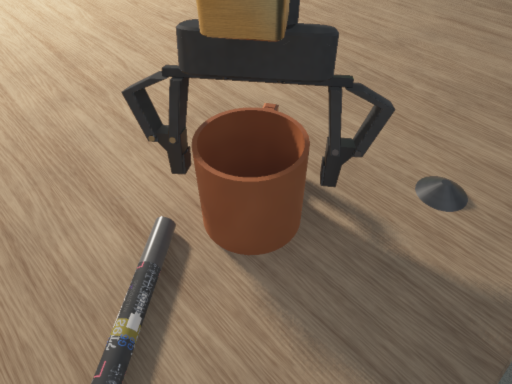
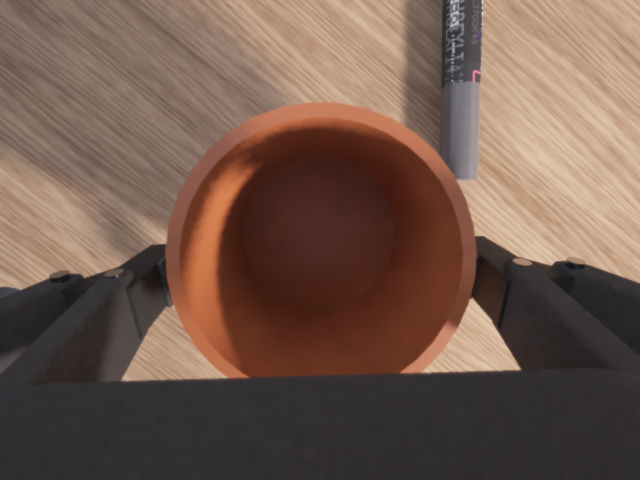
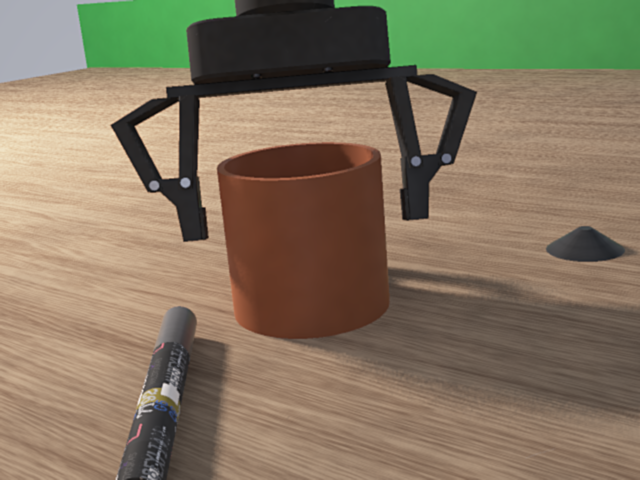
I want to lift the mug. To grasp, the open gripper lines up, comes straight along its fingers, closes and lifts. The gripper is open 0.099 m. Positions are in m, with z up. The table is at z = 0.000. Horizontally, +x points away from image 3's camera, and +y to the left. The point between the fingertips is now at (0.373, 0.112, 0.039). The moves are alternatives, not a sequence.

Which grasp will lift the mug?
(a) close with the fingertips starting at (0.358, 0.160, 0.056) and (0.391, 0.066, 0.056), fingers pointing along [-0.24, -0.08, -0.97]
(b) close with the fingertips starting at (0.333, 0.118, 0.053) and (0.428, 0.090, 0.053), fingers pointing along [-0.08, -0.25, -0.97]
(a)

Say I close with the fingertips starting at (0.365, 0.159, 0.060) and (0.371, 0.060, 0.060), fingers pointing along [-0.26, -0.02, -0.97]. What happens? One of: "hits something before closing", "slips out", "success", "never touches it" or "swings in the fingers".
success

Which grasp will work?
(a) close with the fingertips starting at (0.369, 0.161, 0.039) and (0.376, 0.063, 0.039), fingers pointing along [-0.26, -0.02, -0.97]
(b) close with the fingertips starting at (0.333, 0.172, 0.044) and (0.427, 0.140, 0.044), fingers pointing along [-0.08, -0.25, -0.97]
(a)

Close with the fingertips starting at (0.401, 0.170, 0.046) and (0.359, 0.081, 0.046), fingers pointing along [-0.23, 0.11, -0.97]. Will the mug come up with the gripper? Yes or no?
No

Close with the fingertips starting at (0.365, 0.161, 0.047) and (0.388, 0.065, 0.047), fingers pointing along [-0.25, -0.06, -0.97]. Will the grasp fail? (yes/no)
no

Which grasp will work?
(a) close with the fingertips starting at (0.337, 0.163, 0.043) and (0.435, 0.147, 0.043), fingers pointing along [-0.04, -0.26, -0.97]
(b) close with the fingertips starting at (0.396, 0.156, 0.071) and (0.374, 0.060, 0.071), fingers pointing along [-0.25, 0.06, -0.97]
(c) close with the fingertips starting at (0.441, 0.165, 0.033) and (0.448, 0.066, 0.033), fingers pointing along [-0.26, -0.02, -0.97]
(b)

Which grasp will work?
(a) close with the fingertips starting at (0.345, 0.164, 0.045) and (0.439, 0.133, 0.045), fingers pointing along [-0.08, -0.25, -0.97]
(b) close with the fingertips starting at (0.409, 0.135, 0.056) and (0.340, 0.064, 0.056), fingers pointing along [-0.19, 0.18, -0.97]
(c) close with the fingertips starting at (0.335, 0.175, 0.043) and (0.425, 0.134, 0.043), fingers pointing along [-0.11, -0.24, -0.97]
(b)
